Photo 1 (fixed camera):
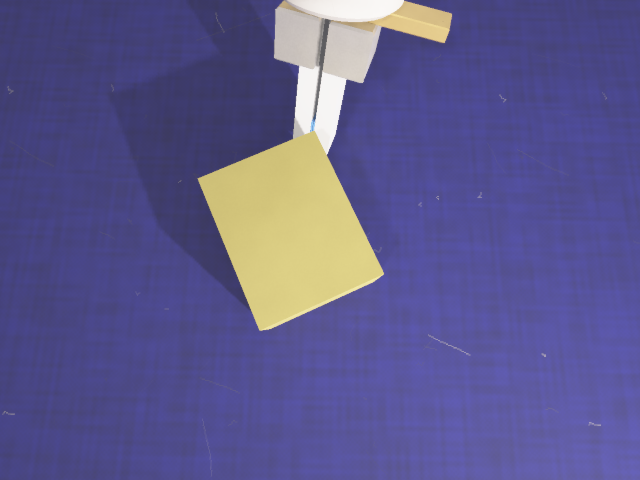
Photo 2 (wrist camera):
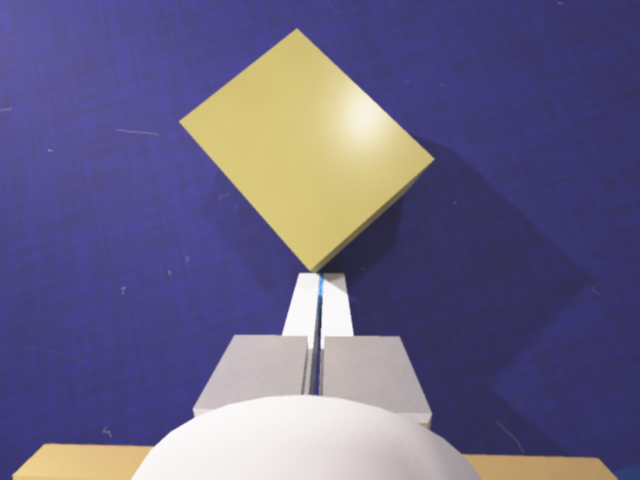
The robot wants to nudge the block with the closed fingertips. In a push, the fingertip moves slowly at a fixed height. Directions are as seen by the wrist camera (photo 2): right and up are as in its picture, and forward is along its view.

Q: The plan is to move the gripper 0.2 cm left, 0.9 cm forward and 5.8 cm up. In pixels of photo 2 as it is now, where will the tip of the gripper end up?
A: (317, 176)

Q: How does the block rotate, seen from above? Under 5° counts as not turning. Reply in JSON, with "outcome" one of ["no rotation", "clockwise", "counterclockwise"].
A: {"outcome": "no rotation"}
